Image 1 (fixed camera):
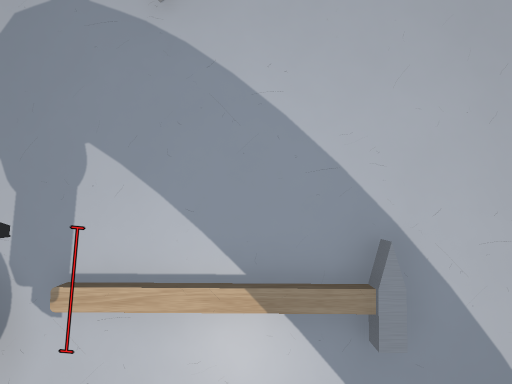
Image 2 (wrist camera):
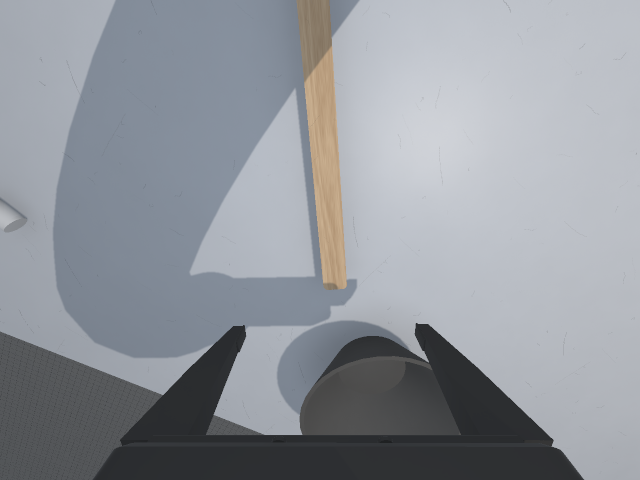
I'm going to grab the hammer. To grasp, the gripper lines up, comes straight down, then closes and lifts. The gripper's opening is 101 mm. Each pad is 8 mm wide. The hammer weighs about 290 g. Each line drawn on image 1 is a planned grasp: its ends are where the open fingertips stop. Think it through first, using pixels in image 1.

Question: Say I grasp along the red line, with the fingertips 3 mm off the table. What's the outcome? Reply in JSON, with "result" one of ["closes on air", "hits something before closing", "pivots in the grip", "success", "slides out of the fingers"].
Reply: Open fingertips: (66, 351) and (77, 227)
Way in: clear.
The fingers overlap it by 13 mm from their tips.
Width at the pads: 19 mm
Once gripped, the pads press on it head-on.
Weight: about 290 g
Center of mass: (357, 302), 234 mm horizontally from the middle of where it's gripped
That's more twist than the pads can resist.
Answer: {"result": "pivots in the grip"}
